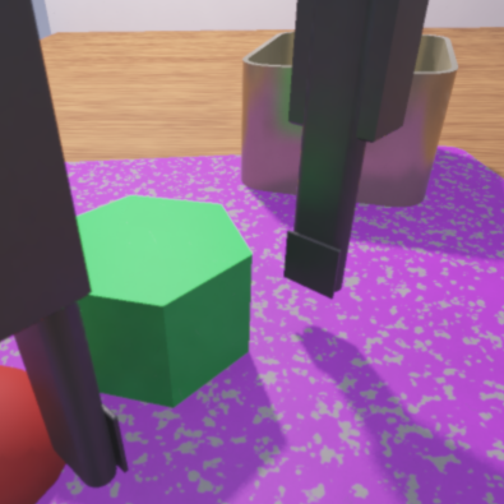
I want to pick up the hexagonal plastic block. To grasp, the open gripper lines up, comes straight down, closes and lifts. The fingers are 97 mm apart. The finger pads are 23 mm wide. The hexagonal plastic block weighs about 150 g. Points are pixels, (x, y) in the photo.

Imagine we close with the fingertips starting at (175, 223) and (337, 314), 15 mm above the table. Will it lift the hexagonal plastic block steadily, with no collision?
No.
